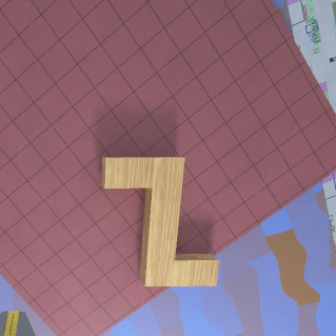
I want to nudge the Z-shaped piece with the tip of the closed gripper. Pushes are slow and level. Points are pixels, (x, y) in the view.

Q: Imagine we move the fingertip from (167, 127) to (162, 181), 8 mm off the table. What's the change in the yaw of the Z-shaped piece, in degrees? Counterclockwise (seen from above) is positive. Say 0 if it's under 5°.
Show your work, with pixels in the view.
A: In the view, it goes mostly down.
The center of mass is at (160, 223).
The push's line passes through the center of mass.
Pushing down, through the center of mass, slides it with almost no turn.
Answer: 0
